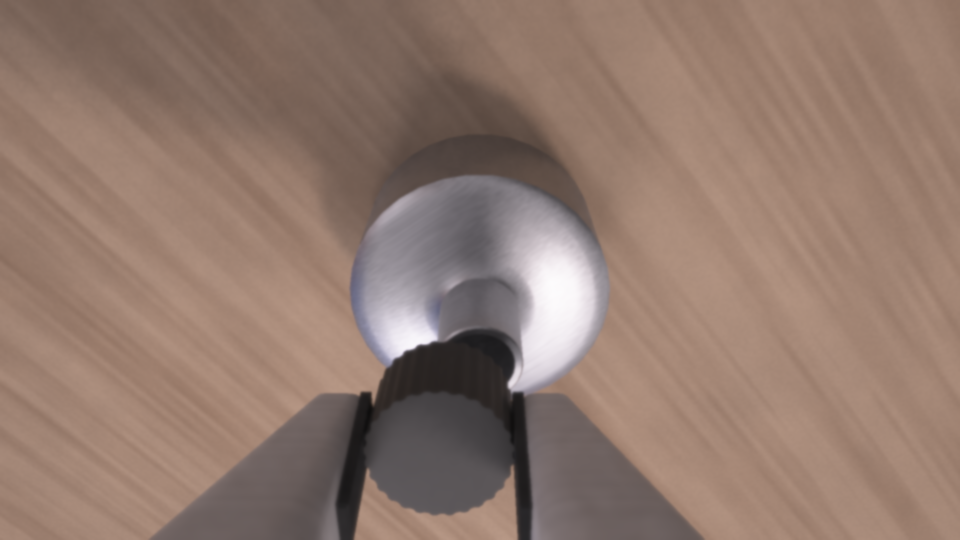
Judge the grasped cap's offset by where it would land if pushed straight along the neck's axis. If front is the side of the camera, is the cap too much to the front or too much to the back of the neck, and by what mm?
Too much to the back, 2.4 mm.

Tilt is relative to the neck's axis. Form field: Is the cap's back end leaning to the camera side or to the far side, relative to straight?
The back end leans 4° to the camera side.

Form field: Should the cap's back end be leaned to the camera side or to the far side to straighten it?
The back end should be leaned 4° to the far side.

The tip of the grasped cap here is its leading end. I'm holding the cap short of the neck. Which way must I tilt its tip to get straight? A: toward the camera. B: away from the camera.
A

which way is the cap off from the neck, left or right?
left
